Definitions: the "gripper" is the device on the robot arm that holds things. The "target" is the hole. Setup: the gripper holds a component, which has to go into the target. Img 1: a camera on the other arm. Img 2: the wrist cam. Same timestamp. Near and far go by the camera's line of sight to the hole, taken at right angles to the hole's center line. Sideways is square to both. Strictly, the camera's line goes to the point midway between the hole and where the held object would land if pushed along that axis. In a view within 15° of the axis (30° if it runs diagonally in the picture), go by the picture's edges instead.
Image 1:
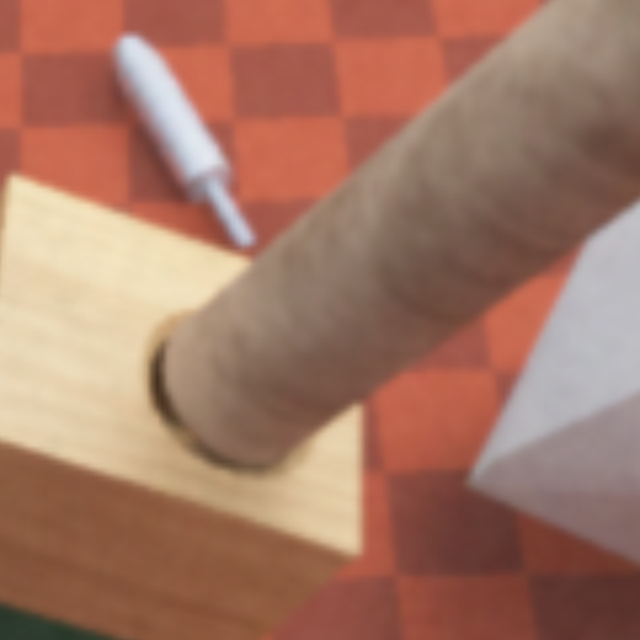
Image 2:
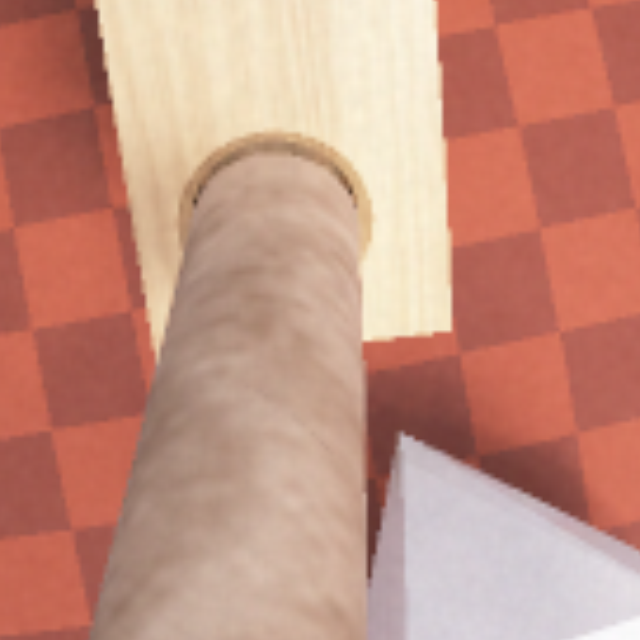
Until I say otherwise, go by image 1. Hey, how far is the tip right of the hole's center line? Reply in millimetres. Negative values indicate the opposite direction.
0.1
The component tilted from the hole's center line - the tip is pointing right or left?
left
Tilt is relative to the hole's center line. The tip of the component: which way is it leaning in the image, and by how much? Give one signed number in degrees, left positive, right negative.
6°
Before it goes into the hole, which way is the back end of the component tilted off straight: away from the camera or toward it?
The back end is tilted 2° toward the camera.
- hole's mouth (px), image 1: (231, 391)
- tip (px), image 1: (237, 386)
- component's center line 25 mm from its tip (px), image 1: (340, 304)
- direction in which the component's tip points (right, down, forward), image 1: [-0.43, 0.43, 0.79]
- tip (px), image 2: (275, 230)
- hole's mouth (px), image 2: (275, 224)
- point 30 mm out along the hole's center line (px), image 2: (281, 327)
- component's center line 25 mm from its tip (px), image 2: (265, 329)
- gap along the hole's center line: 1.5 mm
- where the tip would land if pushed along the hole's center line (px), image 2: (275, 225)
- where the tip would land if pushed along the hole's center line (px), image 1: (232, 391)
